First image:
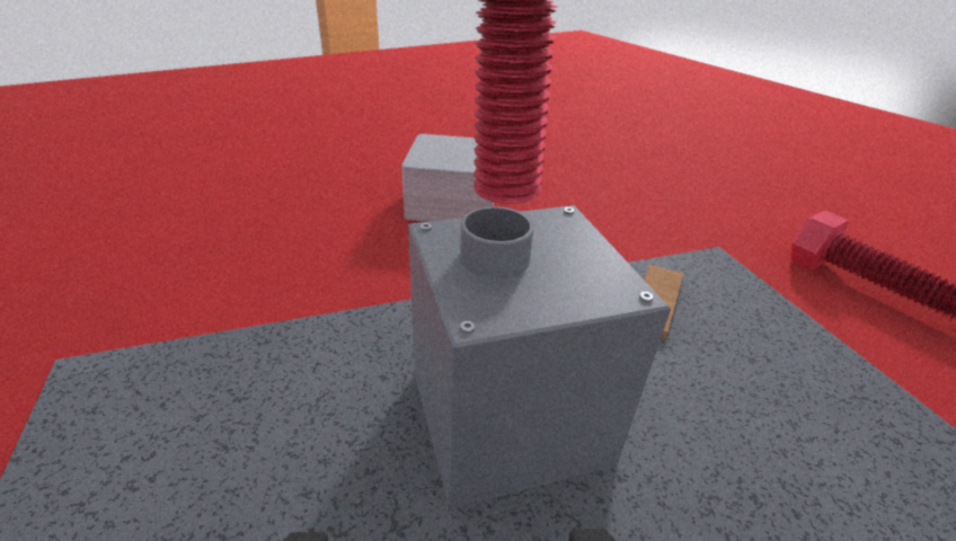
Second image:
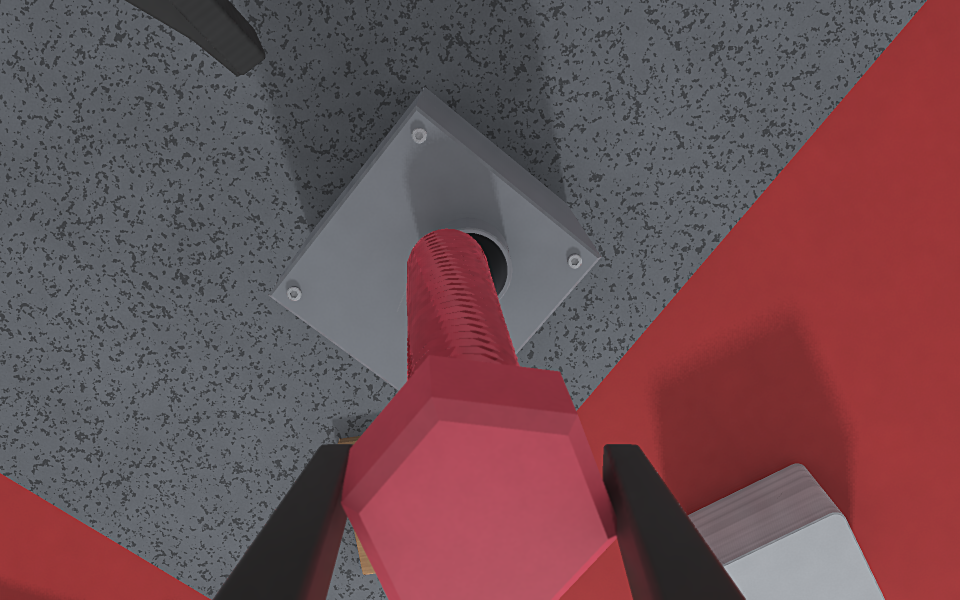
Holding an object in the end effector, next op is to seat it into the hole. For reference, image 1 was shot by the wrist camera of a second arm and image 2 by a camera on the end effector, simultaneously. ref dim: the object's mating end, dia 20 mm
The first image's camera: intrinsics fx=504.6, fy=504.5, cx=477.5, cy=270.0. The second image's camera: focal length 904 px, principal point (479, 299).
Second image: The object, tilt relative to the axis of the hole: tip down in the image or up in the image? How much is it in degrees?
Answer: Up, 1°

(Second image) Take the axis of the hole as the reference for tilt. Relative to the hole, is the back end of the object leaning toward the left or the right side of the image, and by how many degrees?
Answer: Toward the right side, 3 degrees

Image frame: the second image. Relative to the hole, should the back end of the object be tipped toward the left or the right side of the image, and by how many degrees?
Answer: Toward the left side, 3 degrees

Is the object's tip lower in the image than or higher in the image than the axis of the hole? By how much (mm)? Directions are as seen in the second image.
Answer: Higher, 5.5 mm

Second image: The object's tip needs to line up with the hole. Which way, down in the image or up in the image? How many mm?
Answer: Down, 5.5 mm
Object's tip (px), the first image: (507, 190)
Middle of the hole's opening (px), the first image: (497, 223)
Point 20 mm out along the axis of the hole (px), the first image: (501, 165)
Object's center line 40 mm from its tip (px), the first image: (514, 39)
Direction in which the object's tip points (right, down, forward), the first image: [-0.02, 0.84, 0.54]
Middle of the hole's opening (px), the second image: (468, 271)
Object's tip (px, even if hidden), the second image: (446, 266)
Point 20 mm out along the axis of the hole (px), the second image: (469, 292)
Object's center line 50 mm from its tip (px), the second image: (457, 337)
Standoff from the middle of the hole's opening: 15.6 mm
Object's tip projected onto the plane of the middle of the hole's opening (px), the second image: (447, 251)
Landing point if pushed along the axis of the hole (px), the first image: (503, 236)

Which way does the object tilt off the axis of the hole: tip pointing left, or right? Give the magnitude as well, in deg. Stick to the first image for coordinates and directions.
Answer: Right, 2°

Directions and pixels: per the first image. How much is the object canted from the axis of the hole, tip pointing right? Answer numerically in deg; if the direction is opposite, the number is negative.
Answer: +2

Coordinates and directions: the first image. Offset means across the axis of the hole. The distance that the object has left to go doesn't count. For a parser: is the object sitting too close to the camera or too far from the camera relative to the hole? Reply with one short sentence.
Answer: It is too close to the camera.
